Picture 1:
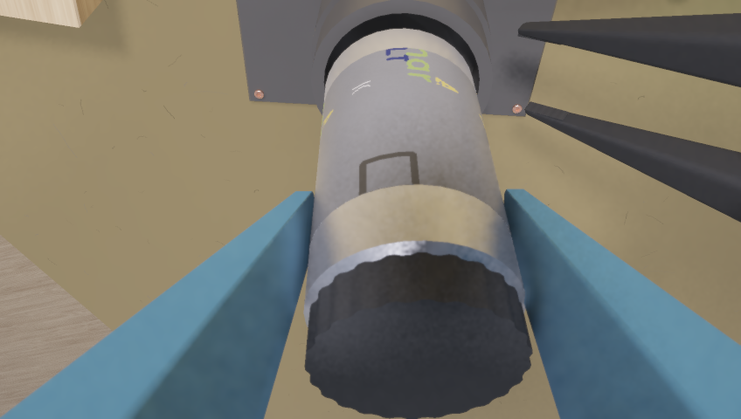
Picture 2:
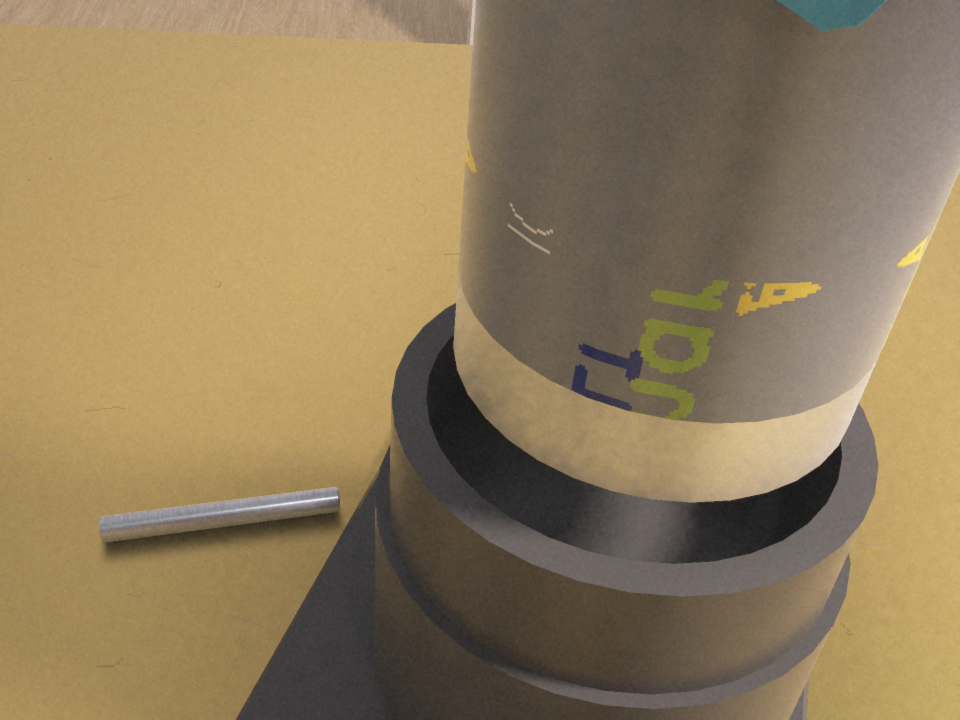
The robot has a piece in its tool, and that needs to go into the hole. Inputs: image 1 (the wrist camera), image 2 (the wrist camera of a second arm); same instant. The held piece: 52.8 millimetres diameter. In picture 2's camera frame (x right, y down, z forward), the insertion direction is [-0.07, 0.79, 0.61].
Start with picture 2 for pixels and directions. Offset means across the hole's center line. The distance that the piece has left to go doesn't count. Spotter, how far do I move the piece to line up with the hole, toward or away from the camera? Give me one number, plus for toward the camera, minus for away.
+1 mm

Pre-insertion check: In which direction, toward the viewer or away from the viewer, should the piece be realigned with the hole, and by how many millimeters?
Toward the viewer, 1 mm

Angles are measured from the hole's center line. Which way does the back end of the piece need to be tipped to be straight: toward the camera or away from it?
The back end needs to be tipped away from the camera.

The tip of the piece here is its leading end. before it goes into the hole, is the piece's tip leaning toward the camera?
no
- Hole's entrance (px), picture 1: [401, 86]
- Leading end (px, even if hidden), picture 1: [399, 94]
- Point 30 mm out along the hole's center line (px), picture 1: [401, 136]
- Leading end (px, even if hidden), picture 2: [648, 363]
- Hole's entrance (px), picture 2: [632, 403]
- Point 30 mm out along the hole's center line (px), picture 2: [674, 213]
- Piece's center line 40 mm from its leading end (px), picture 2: [714, 84]
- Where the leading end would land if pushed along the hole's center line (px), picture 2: [639, 401]
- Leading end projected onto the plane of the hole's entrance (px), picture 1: [399, 84]
